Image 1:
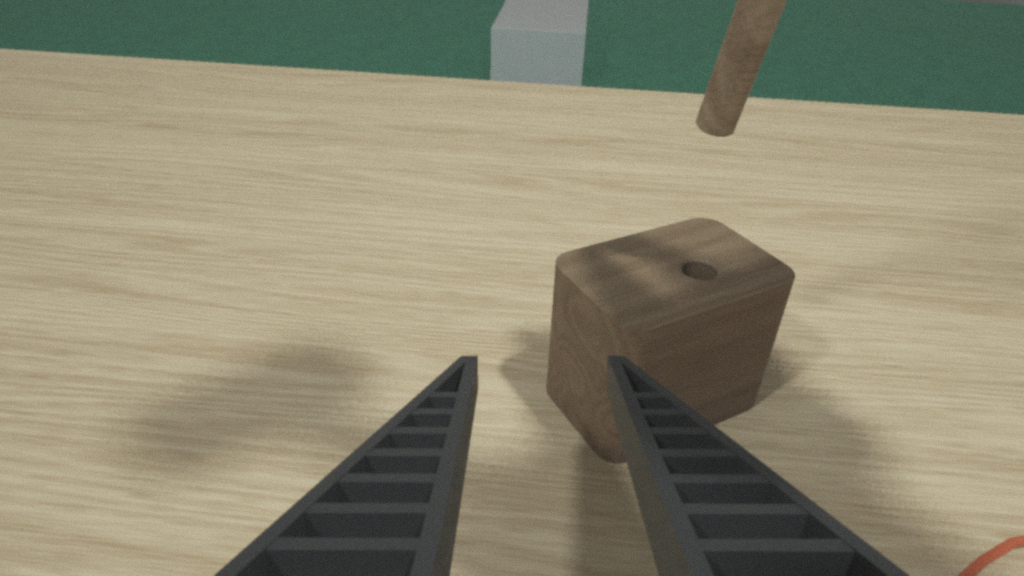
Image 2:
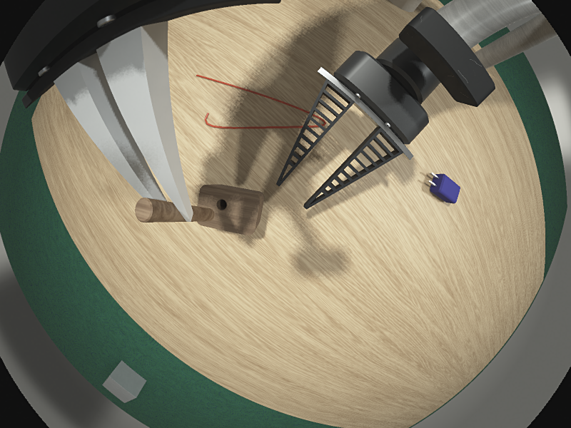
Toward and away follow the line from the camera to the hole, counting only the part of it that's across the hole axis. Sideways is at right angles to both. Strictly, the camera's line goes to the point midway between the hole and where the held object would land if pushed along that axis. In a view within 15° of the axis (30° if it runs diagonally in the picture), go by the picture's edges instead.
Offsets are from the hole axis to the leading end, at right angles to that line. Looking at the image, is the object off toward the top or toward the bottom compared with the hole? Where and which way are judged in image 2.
It's off toward the bottom of the image.
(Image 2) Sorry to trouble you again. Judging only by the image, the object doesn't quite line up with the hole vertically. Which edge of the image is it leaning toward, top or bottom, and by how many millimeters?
Bottom, 4 mm
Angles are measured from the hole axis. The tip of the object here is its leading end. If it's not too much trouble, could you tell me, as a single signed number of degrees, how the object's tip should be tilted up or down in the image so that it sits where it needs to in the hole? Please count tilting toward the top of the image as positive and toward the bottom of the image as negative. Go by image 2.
+9.3°
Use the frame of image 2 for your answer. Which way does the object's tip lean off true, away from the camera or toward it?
Away
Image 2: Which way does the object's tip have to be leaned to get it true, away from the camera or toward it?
Toward
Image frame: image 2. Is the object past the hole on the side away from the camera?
No
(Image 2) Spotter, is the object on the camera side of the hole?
Yes
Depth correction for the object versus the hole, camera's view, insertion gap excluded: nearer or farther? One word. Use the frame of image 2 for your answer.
farther
